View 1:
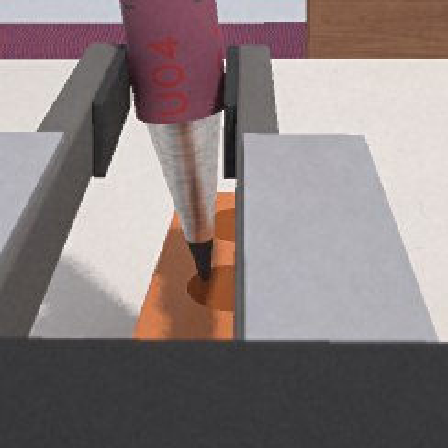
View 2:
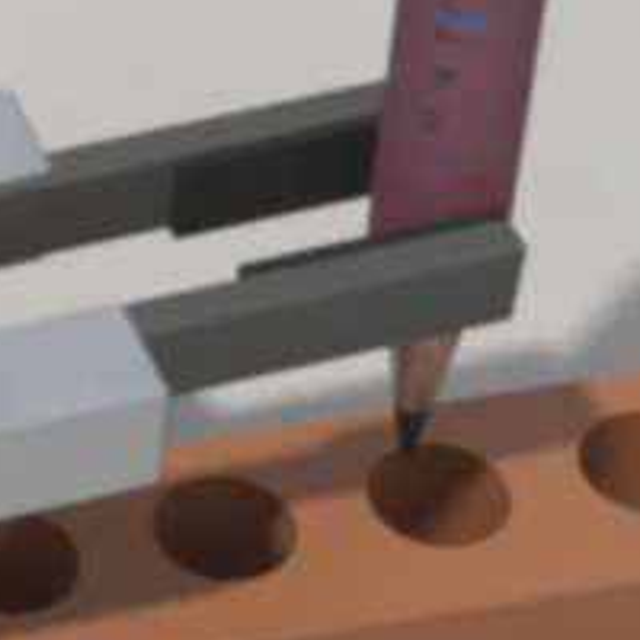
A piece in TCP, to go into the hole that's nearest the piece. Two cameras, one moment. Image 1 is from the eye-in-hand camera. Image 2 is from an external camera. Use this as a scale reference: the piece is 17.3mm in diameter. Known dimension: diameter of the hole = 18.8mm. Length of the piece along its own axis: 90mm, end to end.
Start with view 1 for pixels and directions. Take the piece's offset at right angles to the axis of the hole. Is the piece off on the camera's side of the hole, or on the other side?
the camera's side

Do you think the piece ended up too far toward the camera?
Yes

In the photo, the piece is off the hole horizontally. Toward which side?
The left side

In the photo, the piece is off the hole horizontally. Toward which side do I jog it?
The right side

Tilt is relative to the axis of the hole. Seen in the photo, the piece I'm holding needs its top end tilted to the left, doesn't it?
No

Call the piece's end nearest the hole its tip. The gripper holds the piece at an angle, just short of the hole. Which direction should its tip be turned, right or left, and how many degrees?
Left, 8 degrees
